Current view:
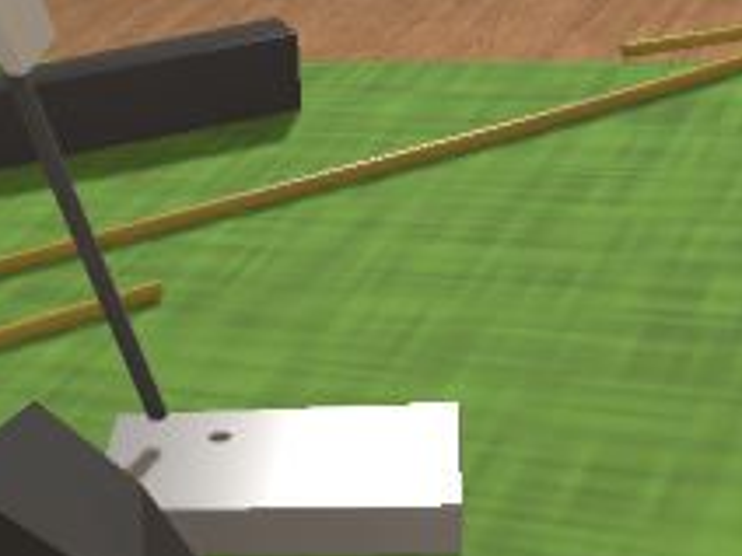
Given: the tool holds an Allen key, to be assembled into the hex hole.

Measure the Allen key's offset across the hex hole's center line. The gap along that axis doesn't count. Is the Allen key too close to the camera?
No.
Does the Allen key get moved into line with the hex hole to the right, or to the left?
right
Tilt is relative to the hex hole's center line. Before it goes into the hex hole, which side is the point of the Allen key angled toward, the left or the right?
It's angled toward the right.
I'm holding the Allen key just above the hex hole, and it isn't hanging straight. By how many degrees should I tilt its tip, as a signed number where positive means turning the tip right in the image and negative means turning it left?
-15°
